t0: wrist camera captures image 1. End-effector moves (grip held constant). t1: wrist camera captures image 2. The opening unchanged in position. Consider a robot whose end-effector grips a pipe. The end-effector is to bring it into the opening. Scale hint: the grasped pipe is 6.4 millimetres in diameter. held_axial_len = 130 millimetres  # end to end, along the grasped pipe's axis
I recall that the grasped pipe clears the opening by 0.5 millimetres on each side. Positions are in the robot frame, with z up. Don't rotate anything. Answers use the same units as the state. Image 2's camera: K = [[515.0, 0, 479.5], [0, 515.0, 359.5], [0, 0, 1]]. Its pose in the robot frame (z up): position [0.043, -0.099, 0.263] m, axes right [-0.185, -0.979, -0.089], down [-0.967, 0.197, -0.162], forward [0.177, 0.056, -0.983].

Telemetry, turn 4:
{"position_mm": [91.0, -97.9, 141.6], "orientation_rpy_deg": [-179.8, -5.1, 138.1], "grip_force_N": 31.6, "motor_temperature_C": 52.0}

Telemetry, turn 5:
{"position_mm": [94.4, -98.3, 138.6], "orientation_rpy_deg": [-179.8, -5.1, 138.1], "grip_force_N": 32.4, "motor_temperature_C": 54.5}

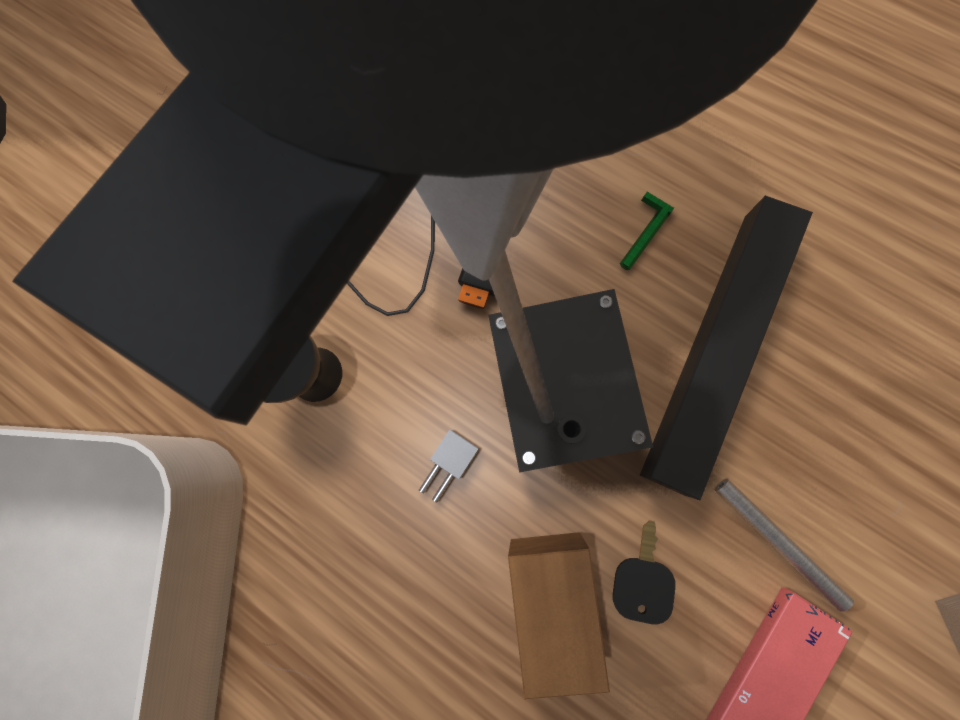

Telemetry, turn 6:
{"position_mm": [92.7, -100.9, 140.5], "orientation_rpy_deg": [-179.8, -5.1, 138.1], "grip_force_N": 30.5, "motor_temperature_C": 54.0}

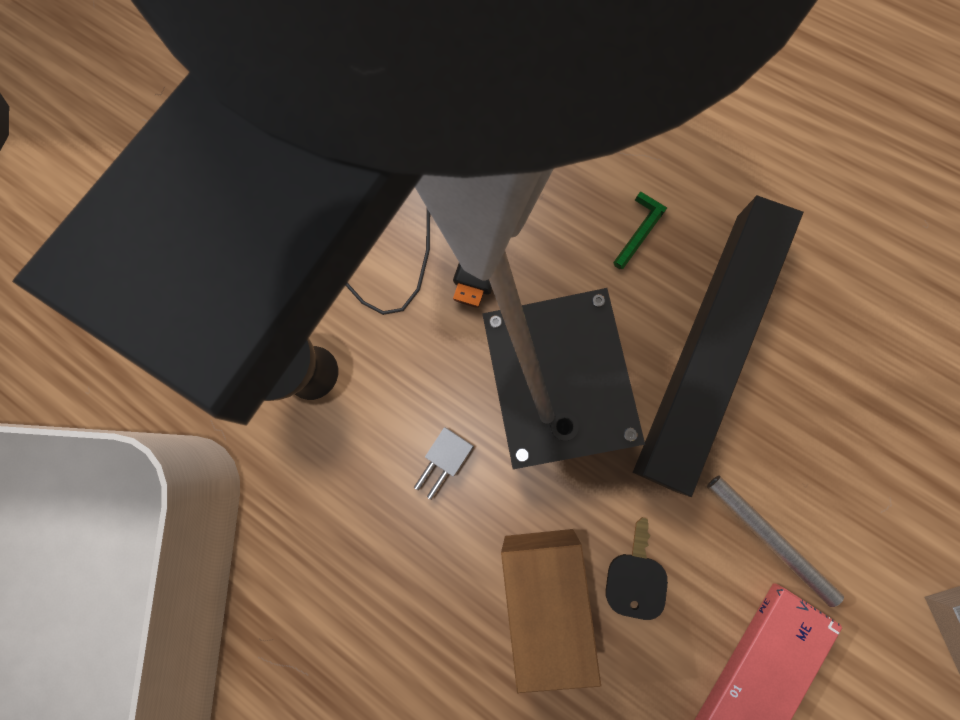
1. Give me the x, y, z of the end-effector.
[92.7, -100.9, 140.5]

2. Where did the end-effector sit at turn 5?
[94.4, -98.3, 138.6]

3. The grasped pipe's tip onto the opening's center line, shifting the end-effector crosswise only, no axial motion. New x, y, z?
[87.1, -107.7, 140.5]

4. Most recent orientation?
[-179.8, -5.1, 138.1]
